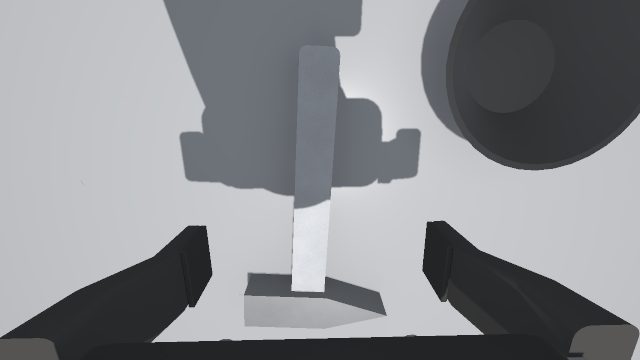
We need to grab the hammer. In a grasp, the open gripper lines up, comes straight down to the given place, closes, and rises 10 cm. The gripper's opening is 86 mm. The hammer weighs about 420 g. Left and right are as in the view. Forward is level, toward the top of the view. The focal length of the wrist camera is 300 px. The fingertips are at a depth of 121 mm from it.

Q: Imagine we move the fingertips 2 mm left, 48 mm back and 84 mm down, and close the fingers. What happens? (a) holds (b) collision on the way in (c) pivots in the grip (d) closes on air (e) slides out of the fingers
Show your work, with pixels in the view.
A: Open fingertips: (253, 250) and (374, 248)
Their height above the table: 5 mm
Way in: clear.
The fingers overlap it by 14 mm from their tips.
Width at the pads: 24 mm
Once gripped, the pads press on it head-on.
Weight: about 420 g
Center of mass: (303, 290), 29 mm horizontally from the middle of where it's gripped
The pads can hold that.
Answer: a

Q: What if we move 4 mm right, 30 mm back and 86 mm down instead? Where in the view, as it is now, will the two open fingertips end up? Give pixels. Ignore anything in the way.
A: (260, 226) and (383, 224)

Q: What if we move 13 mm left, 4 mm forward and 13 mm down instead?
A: (188, 226) and (384, 222)

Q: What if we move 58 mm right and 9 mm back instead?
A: (353, 269) and (560, 264)

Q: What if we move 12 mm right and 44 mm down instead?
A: (260, 208) and (418, 205)

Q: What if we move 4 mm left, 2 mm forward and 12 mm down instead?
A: (209, 231) and (406, 228)

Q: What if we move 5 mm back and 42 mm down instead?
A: (236, 218) and (396, 215)

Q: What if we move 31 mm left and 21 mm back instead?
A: (141, 294) and (346, 290)
